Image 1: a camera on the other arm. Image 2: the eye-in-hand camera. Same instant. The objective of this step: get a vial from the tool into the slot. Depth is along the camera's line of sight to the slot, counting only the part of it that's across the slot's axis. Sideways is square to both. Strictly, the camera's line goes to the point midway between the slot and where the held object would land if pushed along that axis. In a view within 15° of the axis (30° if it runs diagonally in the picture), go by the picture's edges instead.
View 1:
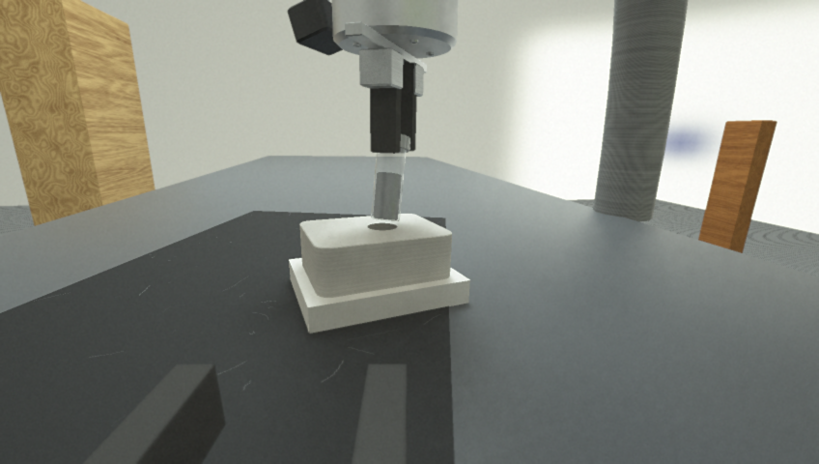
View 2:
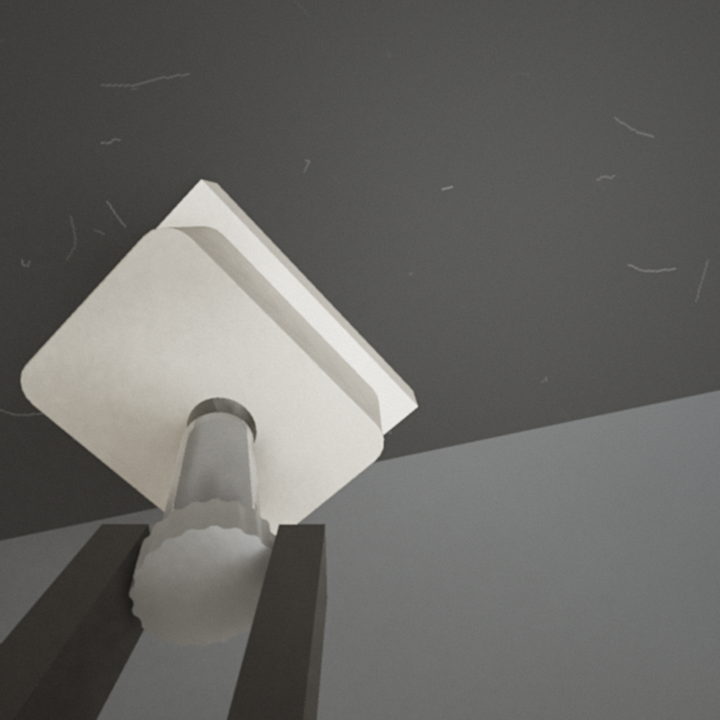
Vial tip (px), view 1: (385, 220)
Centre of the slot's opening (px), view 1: (382, 226)
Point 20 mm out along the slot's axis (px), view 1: (382, 197)
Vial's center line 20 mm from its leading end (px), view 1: (387, 190)
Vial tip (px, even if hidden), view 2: (218, 443)
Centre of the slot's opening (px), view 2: (221, 429)
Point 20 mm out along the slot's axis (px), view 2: (198, 465)
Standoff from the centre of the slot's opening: 4.4 mm
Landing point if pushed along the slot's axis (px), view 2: (222, 436)
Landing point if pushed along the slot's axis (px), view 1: (385, 226)
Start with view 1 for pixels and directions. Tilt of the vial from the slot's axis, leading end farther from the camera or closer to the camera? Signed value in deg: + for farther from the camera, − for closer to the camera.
-14
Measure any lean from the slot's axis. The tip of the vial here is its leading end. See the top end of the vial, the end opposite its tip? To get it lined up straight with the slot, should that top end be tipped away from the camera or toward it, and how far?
Toward the camera, 14 degrees.
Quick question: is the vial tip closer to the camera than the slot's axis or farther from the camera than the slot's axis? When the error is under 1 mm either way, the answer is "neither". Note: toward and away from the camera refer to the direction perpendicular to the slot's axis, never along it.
neither
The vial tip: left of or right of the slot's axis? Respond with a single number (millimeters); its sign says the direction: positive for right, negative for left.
1.9
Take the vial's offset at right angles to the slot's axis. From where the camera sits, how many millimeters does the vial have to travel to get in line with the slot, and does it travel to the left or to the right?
1.9 mm, to the left
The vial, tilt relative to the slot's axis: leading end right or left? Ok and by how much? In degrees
5 degrees left
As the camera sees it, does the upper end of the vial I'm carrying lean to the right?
Yes
